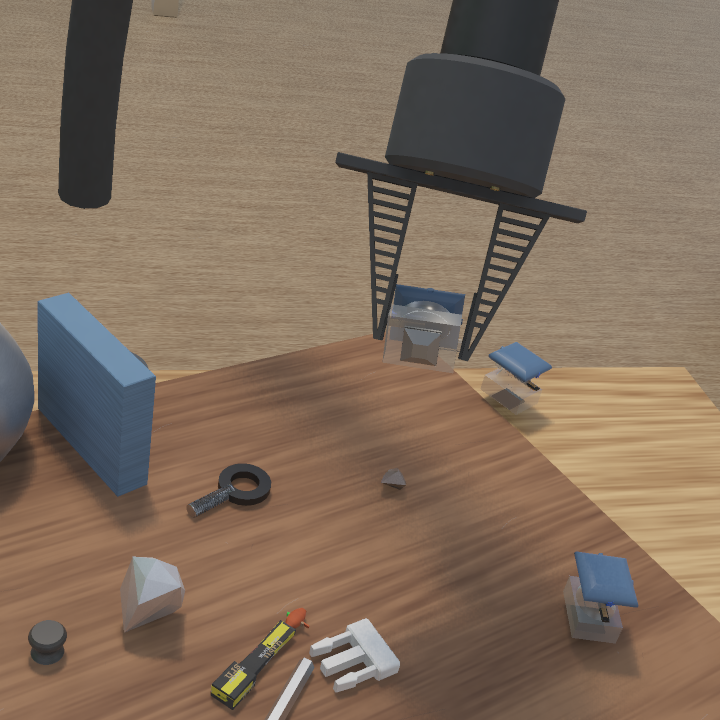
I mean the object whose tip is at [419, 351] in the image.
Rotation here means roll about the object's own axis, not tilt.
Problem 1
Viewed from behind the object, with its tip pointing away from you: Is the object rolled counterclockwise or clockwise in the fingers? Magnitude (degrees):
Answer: Clockwise, 6 degrees
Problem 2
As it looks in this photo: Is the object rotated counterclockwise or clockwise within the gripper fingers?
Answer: Counterclockwise
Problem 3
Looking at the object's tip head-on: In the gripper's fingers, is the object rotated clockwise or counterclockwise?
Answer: Counterclockwise
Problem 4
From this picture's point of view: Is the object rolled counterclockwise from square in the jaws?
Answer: Yes
